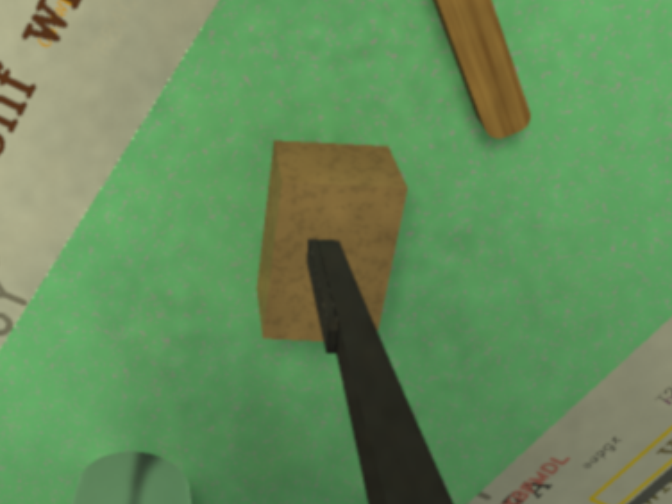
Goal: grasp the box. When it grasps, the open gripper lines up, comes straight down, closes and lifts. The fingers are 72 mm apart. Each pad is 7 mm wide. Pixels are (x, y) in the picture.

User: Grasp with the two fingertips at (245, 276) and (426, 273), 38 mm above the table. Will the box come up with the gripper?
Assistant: No
